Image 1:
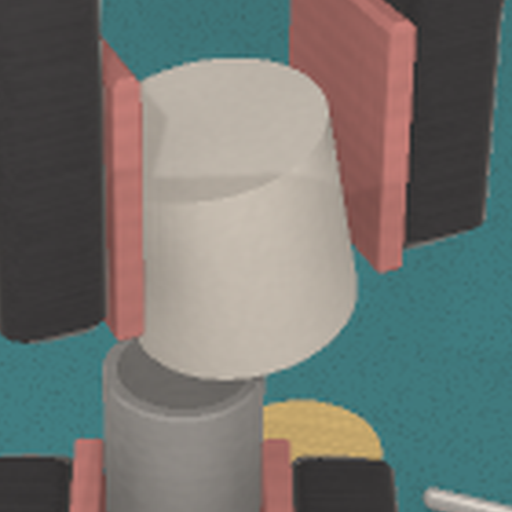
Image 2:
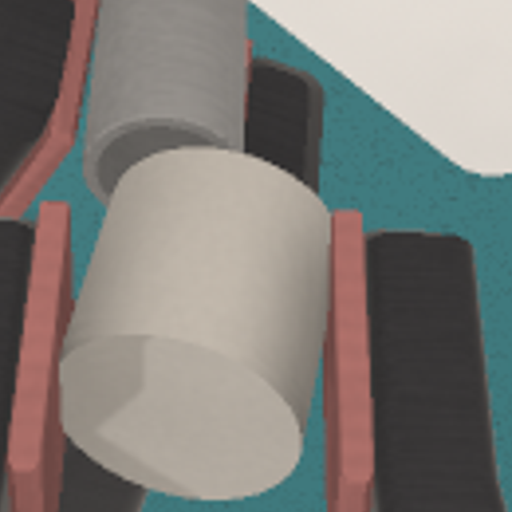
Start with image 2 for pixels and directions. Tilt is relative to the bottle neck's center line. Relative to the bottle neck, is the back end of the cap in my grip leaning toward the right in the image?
No

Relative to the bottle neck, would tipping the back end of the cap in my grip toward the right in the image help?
Yes

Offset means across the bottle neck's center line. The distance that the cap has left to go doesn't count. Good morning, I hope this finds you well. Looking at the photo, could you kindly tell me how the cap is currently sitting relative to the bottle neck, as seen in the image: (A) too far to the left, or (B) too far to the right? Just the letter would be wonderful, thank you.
B
